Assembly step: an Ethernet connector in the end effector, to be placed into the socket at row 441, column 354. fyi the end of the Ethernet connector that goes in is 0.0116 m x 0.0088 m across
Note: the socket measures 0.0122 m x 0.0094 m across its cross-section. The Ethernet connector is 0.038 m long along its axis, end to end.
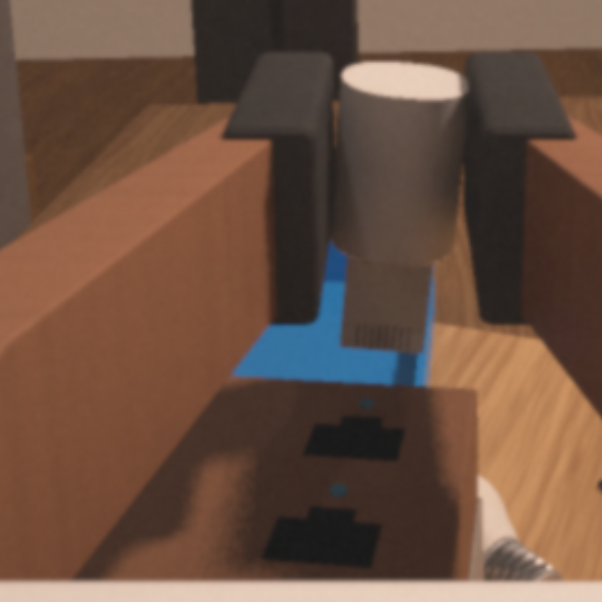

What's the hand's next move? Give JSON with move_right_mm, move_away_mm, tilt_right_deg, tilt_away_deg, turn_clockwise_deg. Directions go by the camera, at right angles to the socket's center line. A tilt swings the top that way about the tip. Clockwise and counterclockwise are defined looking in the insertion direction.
{"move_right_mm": -4.1, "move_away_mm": -13.9, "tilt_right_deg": -6, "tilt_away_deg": 4, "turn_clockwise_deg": 8}

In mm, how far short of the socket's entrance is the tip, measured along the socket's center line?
6.8 mm

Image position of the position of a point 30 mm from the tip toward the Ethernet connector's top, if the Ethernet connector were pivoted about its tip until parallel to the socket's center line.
[375, 132]

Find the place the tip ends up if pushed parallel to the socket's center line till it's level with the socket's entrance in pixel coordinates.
[383, 382]
